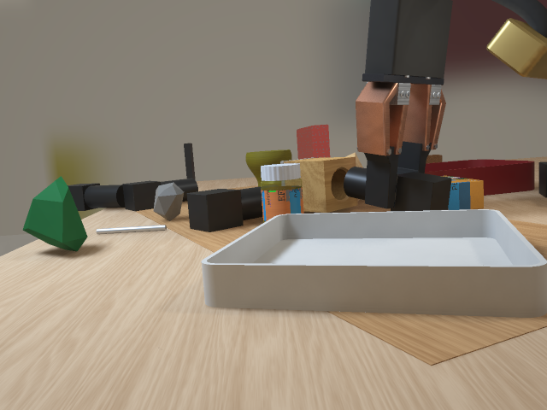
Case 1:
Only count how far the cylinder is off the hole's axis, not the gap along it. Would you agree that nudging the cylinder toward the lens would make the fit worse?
No
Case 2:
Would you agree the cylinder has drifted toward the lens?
No
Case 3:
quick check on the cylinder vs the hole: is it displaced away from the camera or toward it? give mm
away from the camera, 4.7 mm
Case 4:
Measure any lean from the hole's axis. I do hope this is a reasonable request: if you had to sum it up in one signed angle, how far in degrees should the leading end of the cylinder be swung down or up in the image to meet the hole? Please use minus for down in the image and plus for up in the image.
-9°
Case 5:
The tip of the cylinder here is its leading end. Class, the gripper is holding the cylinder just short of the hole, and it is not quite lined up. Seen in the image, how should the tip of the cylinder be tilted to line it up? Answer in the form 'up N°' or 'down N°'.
down 9°
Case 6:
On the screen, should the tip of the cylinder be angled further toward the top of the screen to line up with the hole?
No
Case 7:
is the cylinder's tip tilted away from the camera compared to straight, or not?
no
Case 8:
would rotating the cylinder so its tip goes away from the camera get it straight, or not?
yes
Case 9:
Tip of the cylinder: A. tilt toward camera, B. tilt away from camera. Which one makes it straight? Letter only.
B
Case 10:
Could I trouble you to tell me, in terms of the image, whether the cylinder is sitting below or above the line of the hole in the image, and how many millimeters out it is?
Above, 2.9 mm
